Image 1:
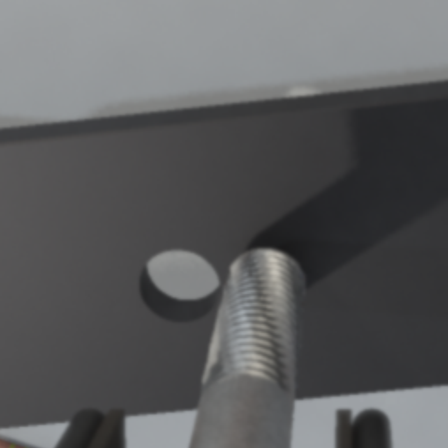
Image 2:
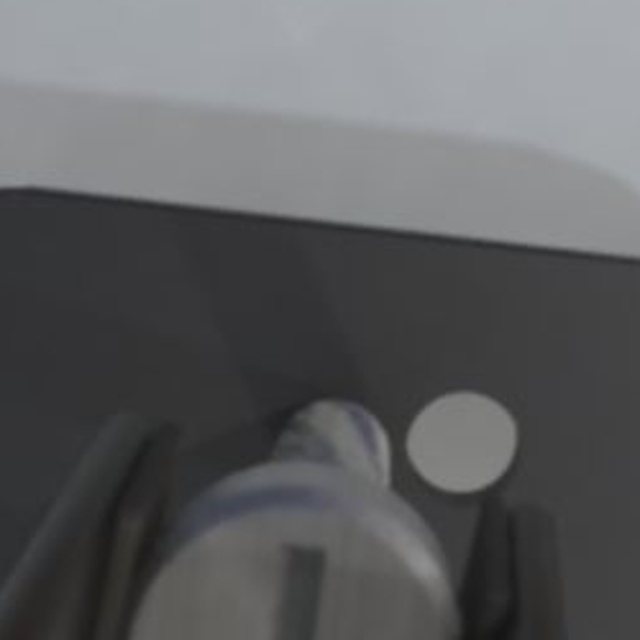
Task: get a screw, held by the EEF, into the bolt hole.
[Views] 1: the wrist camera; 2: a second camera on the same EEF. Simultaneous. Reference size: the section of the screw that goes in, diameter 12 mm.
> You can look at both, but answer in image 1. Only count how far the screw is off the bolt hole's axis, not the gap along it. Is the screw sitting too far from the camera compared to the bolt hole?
No

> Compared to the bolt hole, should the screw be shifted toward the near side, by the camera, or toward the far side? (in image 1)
Toward the far side, 6 mm.

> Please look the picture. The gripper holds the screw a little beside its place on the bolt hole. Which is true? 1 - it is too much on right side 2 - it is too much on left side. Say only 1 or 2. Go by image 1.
1

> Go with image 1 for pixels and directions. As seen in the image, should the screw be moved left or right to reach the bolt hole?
Left

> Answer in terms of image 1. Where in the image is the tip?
(266, 282)

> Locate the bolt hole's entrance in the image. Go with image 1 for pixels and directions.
(179, 287)

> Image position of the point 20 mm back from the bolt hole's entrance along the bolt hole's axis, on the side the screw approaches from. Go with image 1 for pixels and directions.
(158, 354)

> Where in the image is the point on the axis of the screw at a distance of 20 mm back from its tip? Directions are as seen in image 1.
(255, 351)

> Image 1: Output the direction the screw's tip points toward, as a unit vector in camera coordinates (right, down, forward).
[0.00, -0.38, 0.93]

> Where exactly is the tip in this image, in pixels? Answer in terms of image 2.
(333, 453)

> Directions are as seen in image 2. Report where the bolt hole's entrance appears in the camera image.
(463, 450)

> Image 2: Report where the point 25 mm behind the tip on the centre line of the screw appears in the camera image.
(321, 509)

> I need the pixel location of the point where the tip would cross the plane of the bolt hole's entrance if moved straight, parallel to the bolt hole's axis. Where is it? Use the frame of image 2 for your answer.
(334, 446)

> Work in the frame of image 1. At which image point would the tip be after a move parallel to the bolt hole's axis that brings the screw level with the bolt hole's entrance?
(267, 271)

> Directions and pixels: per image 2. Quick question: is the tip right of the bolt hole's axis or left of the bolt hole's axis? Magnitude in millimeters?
14 mm left

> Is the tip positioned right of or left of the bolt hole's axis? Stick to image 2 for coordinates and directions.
Left
